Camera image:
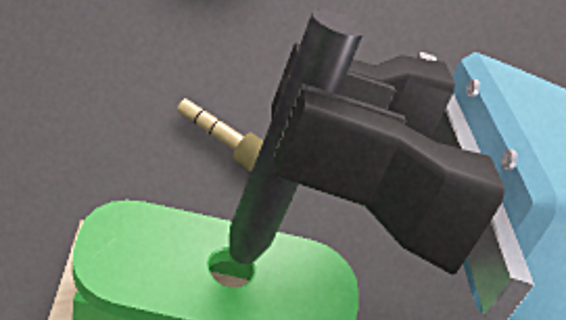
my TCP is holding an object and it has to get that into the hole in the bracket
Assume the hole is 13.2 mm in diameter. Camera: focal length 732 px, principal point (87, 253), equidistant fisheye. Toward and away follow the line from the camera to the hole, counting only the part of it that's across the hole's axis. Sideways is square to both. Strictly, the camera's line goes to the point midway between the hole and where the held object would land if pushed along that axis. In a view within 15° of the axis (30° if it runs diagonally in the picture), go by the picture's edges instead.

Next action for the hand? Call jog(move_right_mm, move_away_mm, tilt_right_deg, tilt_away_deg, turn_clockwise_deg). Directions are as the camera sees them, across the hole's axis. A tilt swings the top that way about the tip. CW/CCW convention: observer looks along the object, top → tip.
jog(-1.7, -0.3, -4, -13, 0)
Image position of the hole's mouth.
(231, 267)
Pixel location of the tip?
(242, 254)
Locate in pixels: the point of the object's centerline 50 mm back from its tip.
(305, 104)
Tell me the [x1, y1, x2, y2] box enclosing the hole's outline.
[209, 248, 253, 286]
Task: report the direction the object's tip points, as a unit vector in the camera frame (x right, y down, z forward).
[-0.18, 0.71, 0.68]
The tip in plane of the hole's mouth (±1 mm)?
no
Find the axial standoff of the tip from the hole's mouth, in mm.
6.9 mm
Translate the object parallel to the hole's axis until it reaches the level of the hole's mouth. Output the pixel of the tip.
(237, 268)
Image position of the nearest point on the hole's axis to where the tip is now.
(236, 252)
